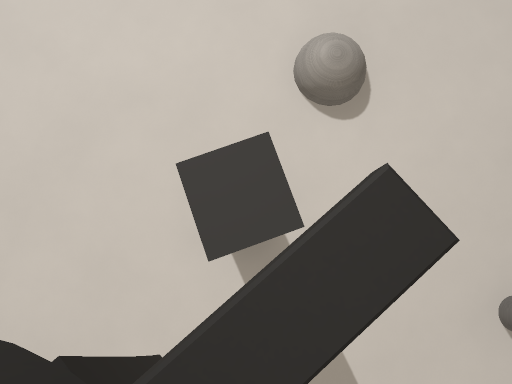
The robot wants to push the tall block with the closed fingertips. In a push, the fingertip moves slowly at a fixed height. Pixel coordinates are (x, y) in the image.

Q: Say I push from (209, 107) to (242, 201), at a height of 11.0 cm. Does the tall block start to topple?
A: Yes.
